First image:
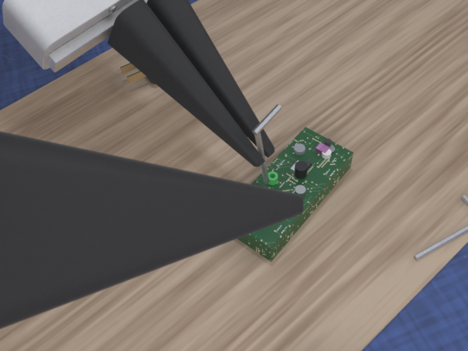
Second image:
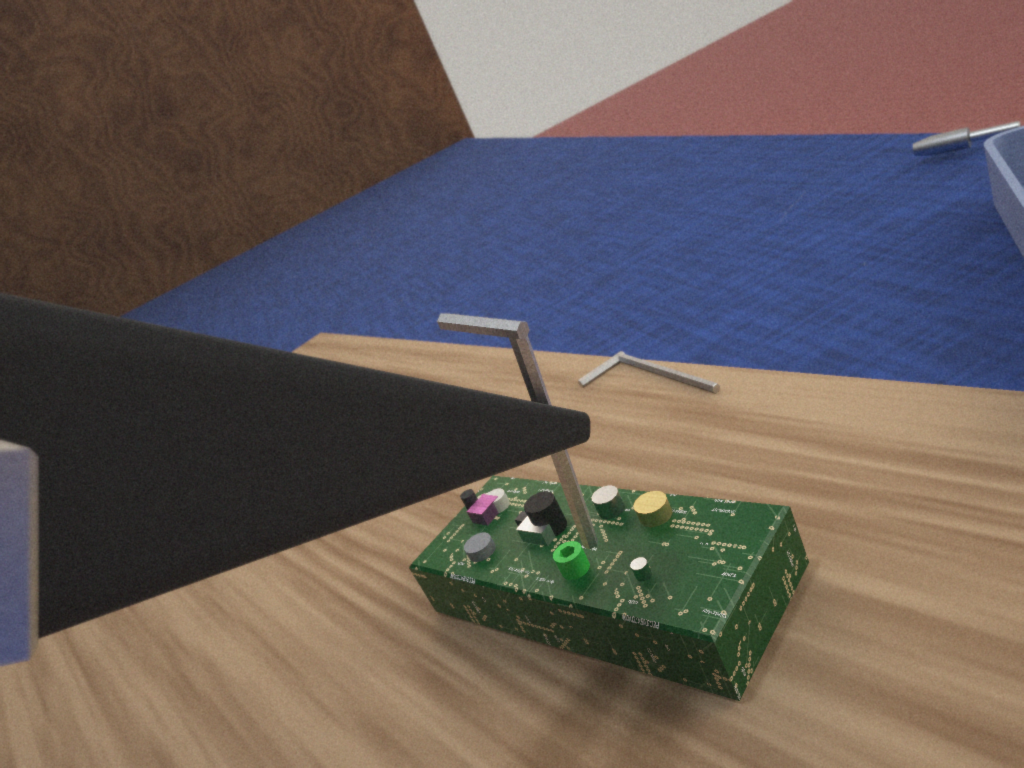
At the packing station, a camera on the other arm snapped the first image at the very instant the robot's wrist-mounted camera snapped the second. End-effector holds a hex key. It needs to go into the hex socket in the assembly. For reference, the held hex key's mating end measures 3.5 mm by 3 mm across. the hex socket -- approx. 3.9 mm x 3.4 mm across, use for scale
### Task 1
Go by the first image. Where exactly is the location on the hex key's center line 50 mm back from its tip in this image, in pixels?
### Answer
(257, 134)

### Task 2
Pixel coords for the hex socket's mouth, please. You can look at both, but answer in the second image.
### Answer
(567, 551)

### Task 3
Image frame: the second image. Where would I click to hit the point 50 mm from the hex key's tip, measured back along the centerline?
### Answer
(521, 345)

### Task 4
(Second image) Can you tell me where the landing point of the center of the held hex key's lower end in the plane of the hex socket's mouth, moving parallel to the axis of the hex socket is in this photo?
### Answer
(595, 553)

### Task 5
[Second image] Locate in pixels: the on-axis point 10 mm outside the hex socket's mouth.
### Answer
(549, 517)

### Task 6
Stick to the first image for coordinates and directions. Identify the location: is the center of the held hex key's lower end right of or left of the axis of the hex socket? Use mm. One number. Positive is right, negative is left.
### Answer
-3.5

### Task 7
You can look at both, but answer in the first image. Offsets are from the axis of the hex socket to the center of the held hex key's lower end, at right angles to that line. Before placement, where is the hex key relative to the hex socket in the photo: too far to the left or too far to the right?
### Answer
It's too far to the left.

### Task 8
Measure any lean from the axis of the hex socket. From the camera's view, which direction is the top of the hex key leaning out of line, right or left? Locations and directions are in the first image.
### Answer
Left

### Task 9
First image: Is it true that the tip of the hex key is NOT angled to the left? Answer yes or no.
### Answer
yes

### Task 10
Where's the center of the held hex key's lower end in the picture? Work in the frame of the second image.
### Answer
(590, 544)

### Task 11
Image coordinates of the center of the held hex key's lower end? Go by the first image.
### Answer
(266, 181)

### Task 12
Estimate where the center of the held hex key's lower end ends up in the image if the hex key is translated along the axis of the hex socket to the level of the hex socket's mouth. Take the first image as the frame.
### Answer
(266, 184)

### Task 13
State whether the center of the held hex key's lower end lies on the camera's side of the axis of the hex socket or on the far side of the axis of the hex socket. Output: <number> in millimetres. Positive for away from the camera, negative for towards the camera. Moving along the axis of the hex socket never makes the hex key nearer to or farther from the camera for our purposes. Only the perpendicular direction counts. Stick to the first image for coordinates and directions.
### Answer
-6.3

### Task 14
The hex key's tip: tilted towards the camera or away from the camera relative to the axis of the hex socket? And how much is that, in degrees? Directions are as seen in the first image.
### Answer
away, 6°

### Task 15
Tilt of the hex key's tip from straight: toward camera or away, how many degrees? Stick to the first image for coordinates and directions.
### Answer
Away, 6°

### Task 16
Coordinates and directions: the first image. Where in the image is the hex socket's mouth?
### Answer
(272, 175)

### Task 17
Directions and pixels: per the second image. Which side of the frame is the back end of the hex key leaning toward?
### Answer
Right

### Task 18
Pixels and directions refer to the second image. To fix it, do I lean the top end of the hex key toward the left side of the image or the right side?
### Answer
Left side
